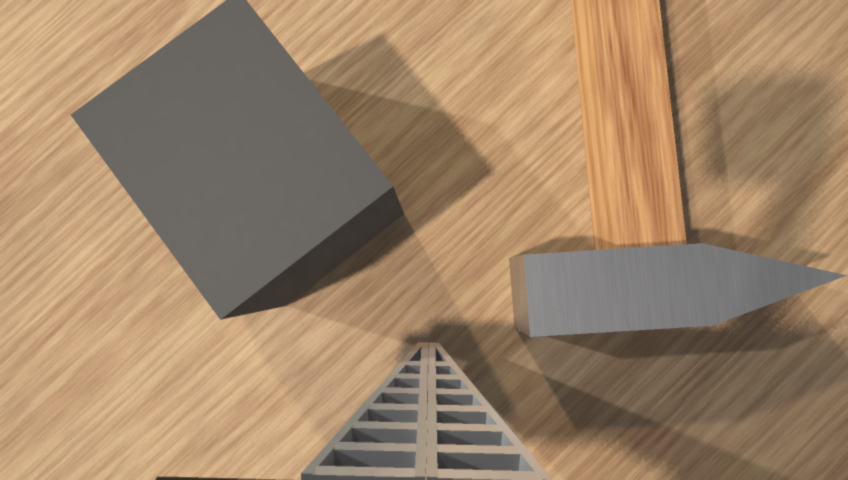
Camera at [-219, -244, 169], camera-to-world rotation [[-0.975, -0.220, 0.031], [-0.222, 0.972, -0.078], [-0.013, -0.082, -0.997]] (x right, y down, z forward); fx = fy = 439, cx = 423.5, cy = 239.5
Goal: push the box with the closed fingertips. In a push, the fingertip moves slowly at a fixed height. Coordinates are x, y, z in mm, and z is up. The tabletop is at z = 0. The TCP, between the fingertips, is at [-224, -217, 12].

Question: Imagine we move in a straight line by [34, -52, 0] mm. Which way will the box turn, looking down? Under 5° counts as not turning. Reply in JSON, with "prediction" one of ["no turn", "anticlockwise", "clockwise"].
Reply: {"prediction": "anticlockwise"}
